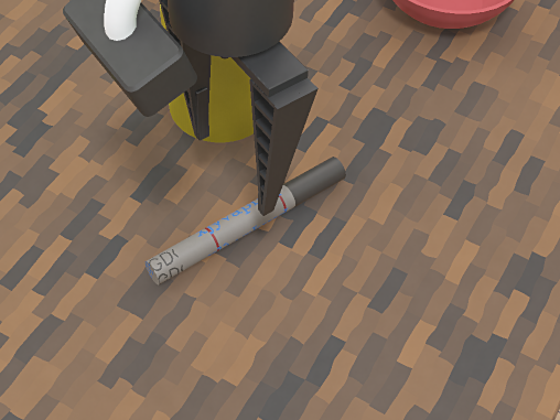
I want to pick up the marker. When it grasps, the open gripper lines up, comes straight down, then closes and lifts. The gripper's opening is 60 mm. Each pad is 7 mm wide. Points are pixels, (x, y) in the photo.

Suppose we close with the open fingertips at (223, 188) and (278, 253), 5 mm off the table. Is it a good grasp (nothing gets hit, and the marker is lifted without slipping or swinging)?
Yes.
